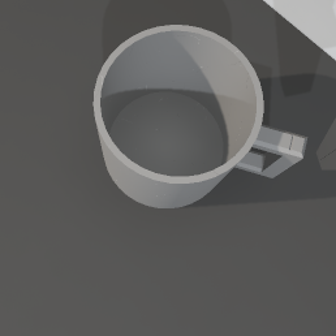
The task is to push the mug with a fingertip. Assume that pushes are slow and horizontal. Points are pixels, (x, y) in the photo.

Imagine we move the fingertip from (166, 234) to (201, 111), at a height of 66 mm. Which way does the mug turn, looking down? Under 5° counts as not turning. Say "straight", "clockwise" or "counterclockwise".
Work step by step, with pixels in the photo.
In the photo, it goes mostly up.
The center of mass is at (178, 133). Projected to the push's height, it's at (185, 115).
The push's line passes right of the center of mass.
Pushing up, right of the center of mass, turns it counterclockwise.
Answer: counterclockwise
